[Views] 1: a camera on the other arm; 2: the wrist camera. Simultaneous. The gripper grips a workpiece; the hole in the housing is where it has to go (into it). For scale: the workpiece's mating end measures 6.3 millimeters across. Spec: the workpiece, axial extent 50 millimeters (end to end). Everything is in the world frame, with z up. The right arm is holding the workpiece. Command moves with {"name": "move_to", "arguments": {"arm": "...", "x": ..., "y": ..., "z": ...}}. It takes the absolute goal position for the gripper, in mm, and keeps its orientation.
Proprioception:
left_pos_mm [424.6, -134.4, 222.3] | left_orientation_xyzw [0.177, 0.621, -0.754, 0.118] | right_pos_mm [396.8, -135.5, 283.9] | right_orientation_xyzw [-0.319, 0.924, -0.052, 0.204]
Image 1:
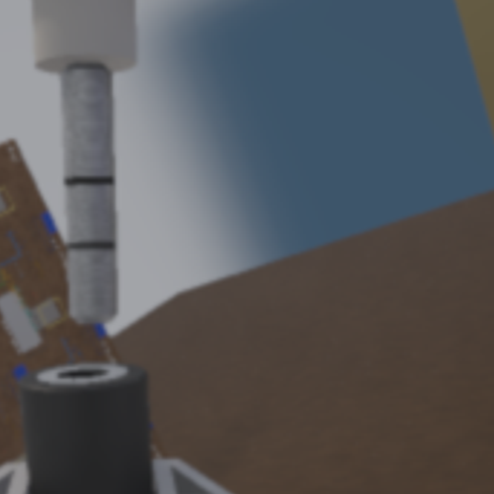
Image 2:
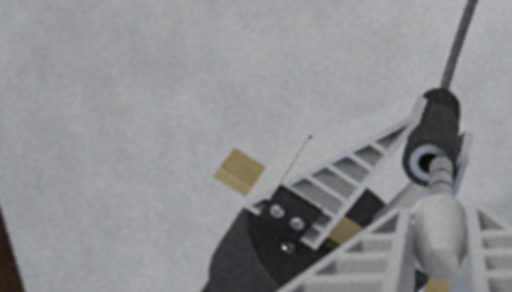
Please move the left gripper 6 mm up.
{"name": "move_to", "arguments": {"arm": "left", "x": 424.6, "y": -134.4, "z": 228.3}}

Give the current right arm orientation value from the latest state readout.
[-0.319, 0.924, -0.052, 0.204]
